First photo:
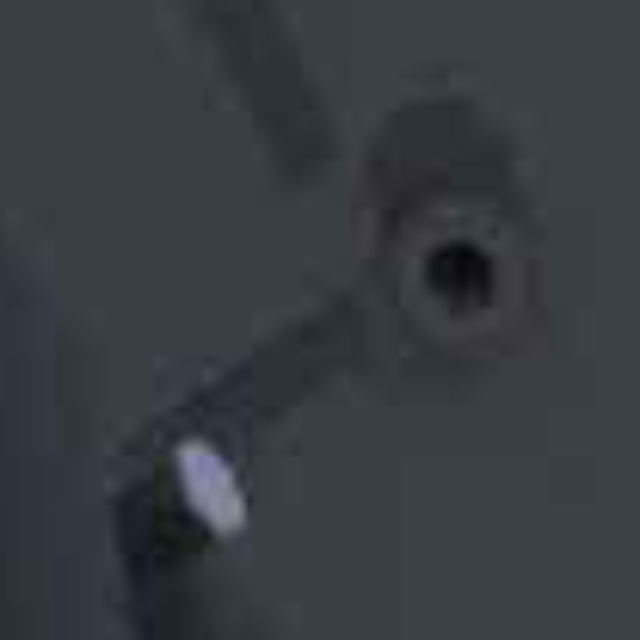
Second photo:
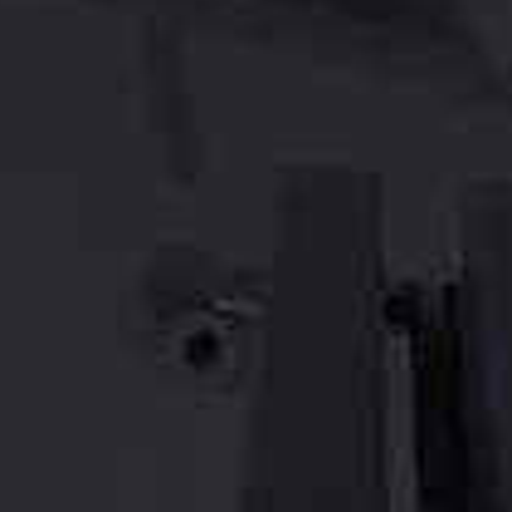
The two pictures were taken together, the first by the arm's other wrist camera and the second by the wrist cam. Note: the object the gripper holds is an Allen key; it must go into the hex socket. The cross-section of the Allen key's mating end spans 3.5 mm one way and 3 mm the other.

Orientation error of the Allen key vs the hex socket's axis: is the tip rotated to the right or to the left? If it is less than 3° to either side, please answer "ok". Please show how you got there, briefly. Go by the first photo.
Tip at (337,331)
20 mm back along its center line: (177,444)
If it were straight, that would be at (338,461)
The difference has a component of 161.6 px to the left
At about 23.36 px/mm, that's 161.6 / 23.36 = 6.9 mm
Its rear end leans asin(6.9 / 20) = 20° that way, so its tip points to the right
Final answer: Right
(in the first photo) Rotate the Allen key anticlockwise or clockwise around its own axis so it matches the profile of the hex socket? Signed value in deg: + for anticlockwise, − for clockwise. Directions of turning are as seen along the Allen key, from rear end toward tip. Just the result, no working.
-12
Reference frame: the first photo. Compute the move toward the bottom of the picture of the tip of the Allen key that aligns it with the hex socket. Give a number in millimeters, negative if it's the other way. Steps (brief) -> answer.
Tip at (337,331), hex socket at (460,276)
Gap along the axis ≈ 2.2 mm
Pushed straight in, it lands at (337,318)
Its miss has a component of 50.9 px toward the bottom of the picture
Scale that way ≈ 20.96 px/mm
Offset = 50.9 / 20.96 = 2.4 mm
Final answer: -2.4
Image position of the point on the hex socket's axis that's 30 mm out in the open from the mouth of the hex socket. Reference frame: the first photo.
(485,472)
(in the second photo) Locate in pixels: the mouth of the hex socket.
(203,351)
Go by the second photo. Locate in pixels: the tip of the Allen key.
(222,287)
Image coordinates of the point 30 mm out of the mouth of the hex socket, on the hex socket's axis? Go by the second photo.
(225,500)
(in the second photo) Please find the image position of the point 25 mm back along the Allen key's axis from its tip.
(303,296)
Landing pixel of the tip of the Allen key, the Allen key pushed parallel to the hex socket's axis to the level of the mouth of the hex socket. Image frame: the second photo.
(220,279)
